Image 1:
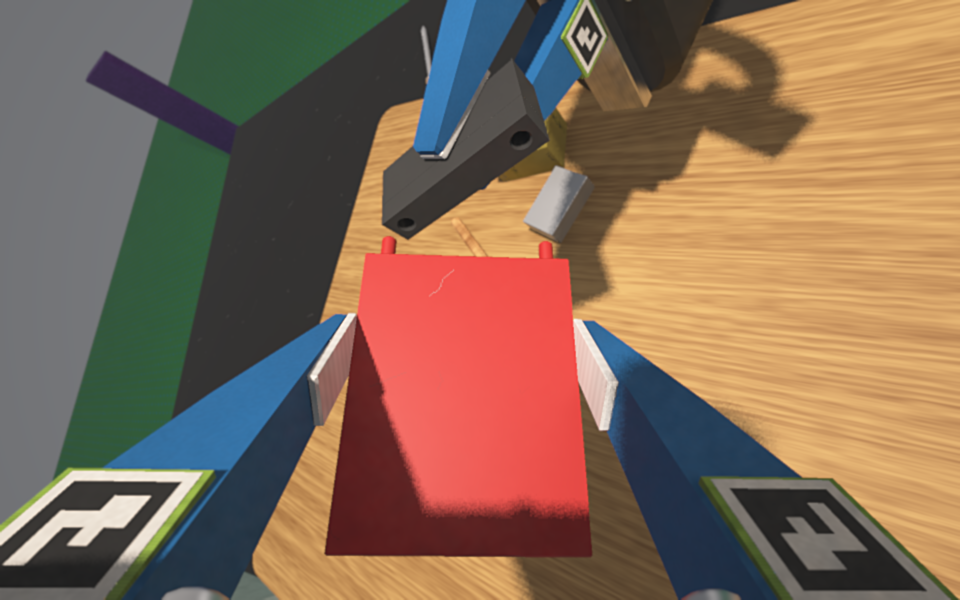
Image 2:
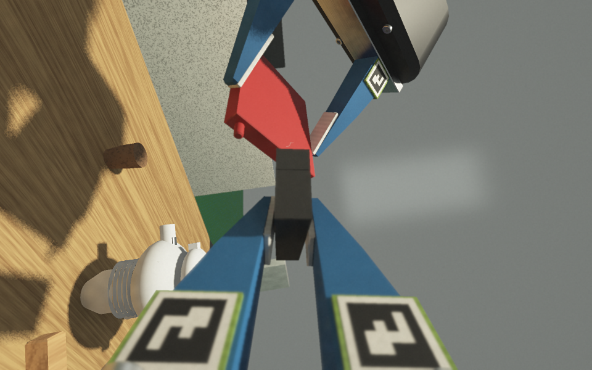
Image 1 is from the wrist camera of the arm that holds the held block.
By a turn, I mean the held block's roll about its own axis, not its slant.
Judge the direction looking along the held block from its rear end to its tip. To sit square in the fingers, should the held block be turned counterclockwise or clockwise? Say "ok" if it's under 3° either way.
ok
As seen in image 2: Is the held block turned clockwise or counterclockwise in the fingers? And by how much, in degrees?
0°
